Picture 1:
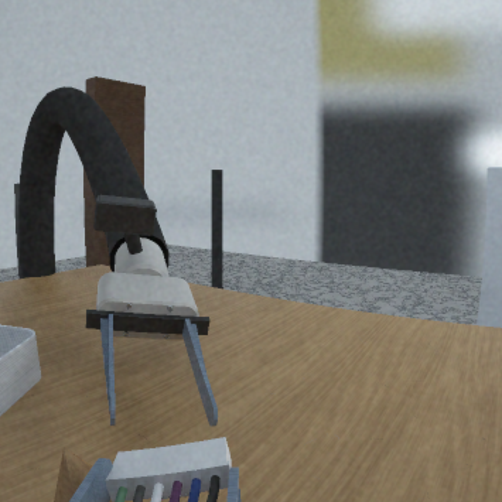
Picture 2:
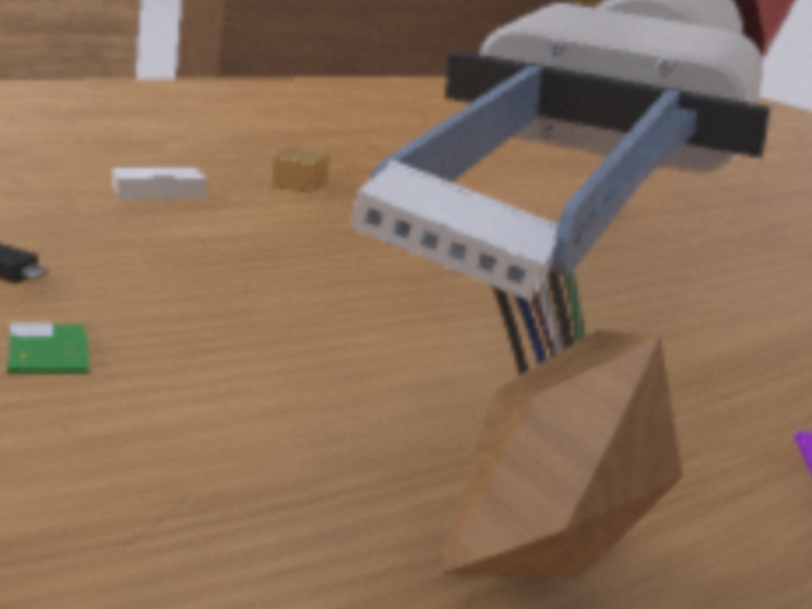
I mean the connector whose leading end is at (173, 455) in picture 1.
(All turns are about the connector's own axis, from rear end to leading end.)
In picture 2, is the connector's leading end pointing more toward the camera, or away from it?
Toward

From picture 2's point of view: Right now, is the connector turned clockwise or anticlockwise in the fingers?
Clockwise

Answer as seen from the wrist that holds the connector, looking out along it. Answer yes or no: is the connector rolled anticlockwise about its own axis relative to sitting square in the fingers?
Yes

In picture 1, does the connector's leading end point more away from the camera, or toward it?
Away

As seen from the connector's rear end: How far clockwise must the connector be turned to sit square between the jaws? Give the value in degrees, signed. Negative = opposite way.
11
